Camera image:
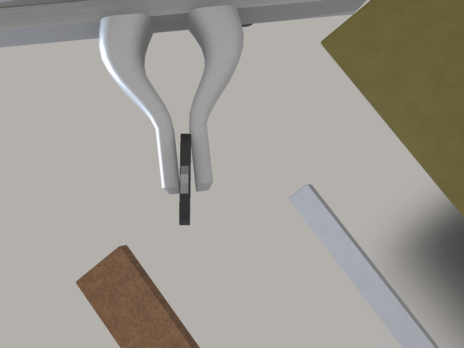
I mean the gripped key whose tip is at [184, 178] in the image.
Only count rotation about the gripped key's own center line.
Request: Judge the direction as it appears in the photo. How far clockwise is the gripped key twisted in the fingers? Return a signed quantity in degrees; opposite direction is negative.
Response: 7.0
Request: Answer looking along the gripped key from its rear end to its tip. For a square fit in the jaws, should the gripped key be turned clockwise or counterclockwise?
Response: Clockwise
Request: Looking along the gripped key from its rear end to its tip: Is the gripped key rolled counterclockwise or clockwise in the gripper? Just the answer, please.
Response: Counterclockwise
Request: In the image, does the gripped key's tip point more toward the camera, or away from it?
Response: Toward
